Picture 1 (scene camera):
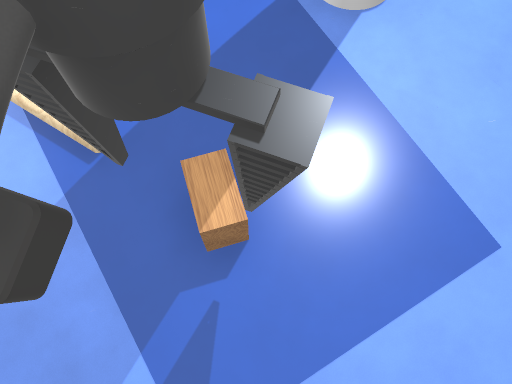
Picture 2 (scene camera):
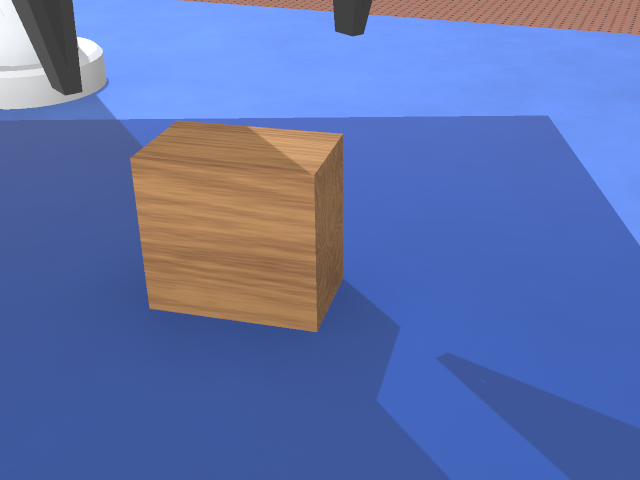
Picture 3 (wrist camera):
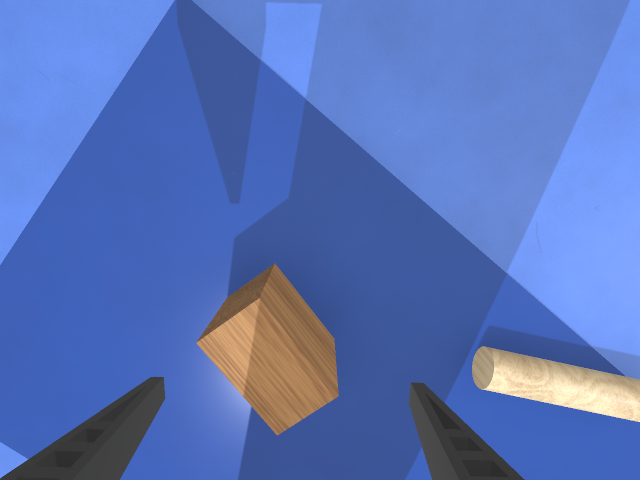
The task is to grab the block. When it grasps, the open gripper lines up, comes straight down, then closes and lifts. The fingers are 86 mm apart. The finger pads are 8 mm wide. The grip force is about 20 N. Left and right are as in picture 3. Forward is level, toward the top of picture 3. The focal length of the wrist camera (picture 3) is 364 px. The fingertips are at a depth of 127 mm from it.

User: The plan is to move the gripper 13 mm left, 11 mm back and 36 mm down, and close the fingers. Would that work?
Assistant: Yes

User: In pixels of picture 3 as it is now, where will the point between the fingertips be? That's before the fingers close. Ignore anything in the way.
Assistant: [266, 364]

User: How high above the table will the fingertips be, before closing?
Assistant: 51 mm
